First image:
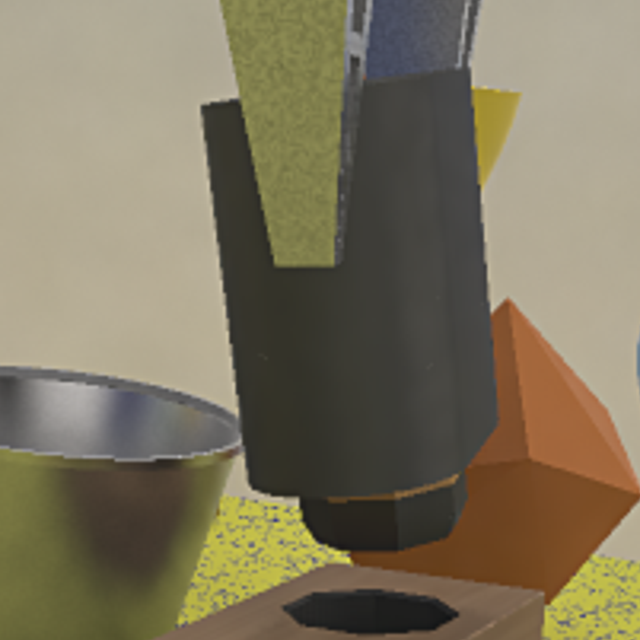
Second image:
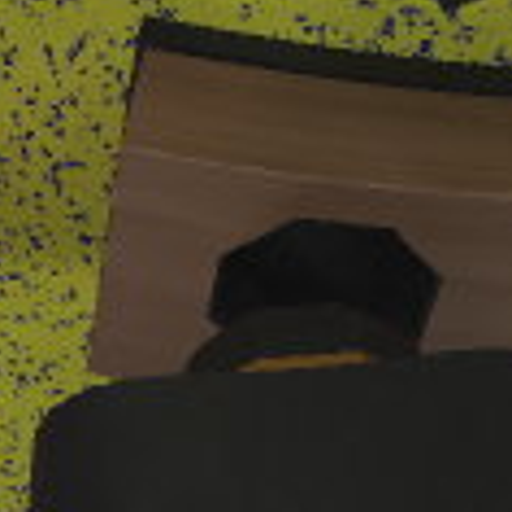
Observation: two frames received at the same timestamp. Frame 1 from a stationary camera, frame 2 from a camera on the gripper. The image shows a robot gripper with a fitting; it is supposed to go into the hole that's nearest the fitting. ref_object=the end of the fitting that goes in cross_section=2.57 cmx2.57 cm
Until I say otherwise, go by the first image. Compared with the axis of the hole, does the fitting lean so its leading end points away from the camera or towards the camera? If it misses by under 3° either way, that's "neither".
Away
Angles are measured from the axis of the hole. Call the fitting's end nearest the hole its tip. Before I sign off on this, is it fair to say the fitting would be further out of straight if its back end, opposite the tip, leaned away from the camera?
No
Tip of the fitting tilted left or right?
Right
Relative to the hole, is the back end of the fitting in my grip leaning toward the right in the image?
No
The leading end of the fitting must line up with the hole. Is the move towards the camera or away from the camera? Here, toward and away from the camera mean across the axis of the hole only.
Towards
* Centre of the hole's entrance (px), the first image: [370, 610]
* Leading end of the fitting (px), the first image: [386, 531]
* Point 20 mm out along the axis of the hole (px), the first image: [373, 492]
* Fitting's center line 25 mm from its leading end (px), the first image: [371, 384]
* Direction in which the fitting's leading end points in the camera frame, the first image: [0.13, 0.96, 0.27]
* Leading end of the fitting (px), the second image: [299, 362]
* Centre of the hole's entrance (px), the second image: [323, 301]
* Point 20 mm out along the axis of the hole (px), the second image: [328, 412]
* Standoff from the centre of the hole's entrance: 13.0 mm
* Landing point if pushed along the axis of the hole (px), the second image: [298, 292]
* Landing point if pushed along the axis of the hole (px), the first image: [384, 607]
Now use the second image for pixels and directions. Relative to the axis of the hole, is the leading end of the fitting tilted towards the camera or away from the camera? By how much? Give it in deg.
5.9° towards
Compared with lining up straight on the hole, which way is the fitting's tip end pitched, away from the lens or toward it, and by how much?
Toward the lens, 5.9°
